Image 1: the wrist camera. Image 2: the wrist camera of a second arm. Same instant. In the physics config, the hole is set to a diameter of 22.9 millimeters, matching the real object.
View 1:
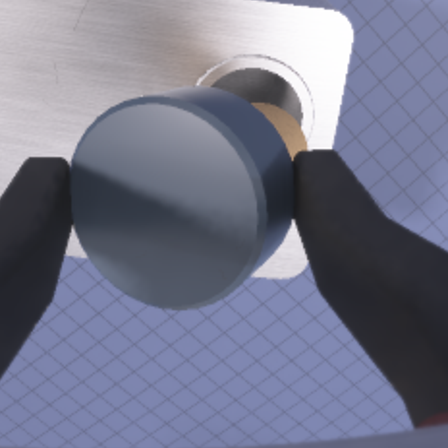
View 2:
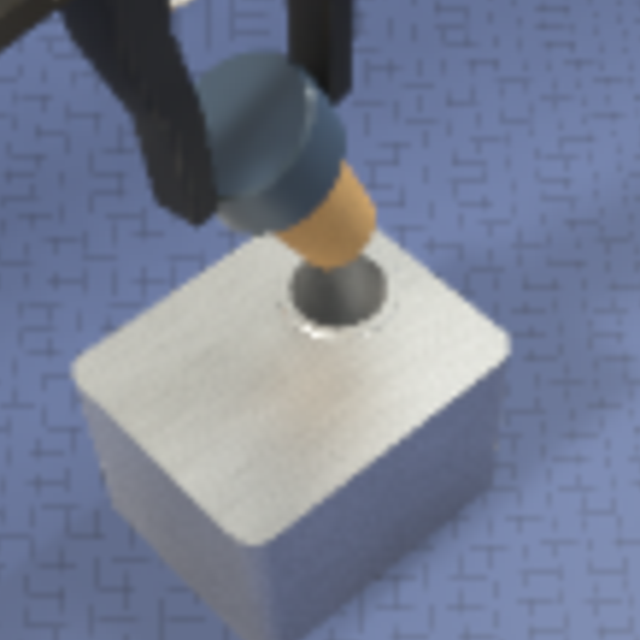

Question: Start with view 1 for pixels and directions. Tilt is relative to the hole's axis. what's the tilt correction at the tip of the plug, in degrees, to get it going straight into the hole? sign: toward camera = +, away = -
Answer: +17°

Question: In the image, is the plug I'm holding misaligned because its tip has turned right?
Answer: Yes
